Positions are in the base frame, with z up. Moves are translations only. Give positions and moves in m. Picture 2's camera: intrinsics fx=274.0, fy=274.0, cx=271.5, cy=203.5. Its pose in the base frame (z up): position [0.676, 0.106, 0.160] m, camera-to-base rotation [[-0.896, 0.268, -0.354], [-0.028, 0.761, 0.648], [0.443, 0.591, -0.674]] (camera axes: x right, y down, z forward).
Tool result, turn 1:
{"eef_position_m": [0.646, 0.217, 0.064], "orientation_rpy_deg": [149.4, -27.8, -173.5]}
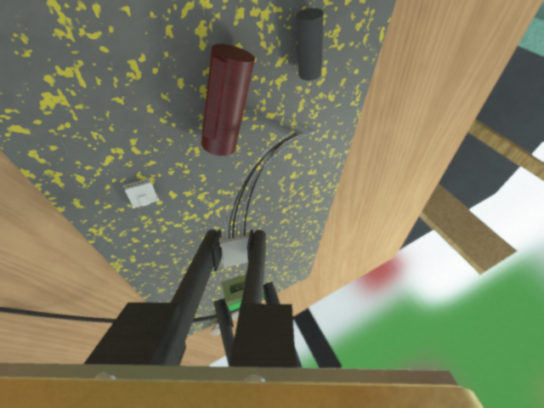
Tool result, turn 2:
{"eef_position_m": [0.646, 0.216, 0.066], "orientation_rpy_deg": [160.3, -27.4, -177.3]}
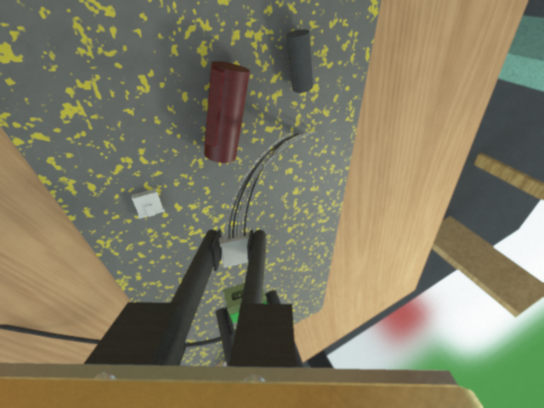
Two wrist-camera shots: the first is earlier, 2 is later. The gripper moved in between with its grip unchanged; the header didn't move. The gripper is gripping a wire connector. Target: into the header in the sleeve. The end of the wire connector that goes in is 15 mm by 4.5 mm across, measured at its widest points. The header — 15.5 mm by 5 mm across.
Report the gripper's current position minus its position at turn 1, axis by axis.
[0.000, -0.001, 0.002]
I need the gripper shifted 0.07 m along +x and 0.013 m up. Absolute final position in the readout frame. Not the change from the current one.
[0.716, 0.216, 0.079]
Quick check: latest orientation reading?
[160.3, -27.4, -177.3]
